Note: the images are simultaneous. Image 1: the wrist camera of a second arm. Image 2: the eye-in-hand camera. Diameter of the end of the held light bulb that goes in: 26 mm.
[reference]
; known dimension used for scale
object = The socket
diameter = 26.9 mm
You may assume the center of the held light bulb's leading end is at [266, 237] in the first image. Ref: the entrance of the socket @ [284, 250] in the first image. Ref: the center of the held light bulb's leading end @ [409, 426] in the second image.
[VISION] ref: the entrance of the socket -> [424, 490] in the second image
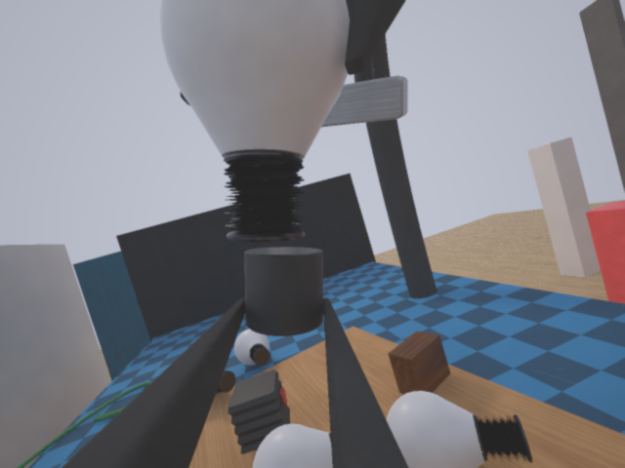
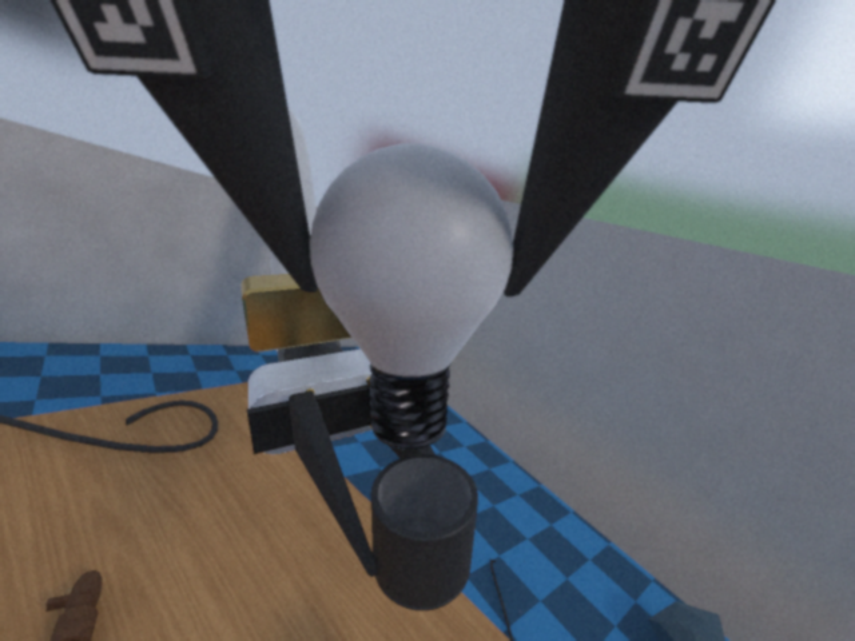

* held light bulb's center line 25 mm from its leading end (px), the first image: [264, 160]
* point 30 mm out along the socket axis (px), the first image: [284, 175]
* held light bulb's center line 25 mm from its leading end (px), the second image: [410, 359]
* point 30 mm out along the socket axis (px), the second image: [428, 403]
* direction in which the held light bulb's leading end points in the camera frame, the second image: [-0.03, 0.94, 0.34]
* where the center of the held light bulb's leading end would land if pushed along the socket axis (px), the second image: [408, 441]
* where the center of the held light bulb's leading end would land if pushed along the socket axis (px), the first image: [266, 257]
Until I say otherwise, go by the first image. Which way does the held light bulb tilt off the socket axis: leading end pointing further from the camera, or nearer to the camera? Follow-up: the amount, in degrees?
2.0° further
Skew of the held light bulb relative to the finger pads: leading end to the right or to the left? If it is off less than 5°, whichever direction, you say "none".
none
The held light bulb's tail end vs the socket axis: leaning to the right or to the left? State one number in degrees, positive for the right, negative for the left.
-1.1
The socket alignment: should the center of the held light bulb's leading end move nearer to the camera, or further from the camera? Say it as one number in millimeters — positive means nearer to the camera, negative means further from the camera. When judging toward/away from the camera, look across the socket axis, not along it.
-20.7
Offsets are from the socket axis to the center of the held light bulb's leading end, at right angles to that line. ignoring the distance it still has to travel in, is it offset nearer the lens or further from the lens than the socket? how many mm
nearer the lens, 20.7 mm
